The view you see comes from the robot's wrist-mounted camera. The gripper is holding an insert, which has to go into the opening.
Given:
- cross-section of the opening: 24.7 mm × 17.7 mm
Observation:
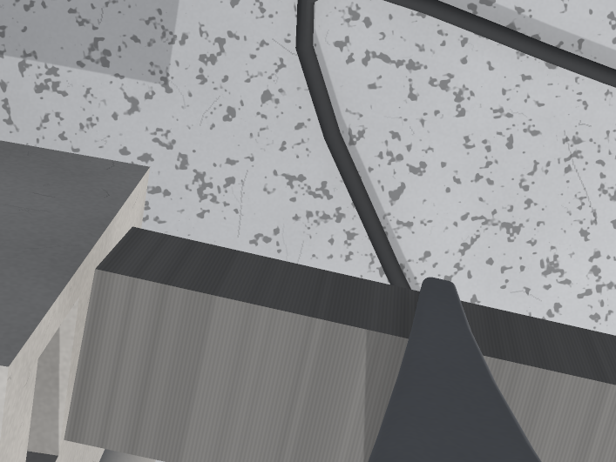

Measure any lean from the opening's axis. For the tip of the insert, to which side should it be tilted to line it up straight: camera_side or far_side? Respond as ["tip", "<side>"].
["tip", "camera_side"]
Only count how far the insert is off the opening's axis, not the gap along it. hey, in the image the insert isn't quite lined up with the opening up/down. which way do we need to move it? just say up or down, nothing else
down
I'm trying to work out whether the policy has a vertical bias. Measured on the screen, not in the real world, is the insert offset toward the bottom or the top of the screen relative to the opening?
Top
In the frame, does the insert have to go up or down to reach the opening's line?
It has to go down in the frame.
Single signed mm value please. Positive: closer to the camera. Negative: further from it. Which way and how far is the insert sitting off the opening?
-4.5
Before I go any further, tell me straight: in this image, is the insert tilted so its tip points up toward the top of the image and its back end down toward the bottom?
Yes
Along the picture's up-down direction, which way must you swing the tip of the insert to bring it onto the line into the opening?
Downward
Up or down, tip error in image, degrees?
Up 3°
